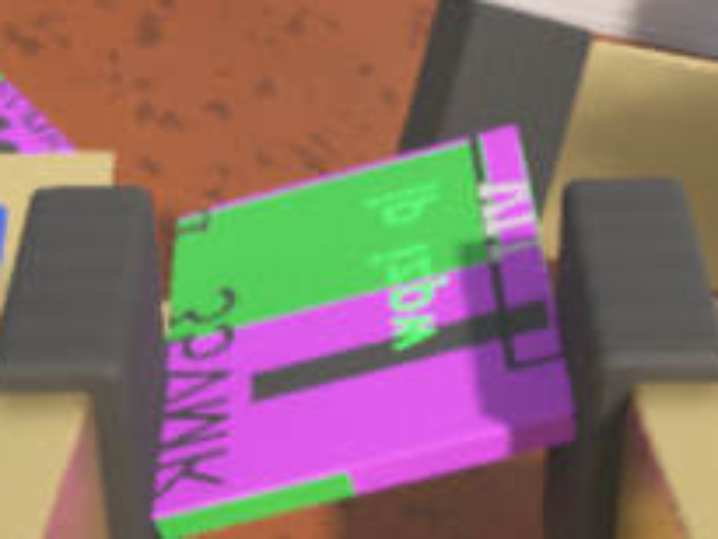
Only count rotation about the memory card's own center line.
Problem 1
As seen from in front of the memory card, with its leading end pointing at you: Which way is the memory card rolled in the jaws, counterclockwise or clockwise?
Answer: clockwise
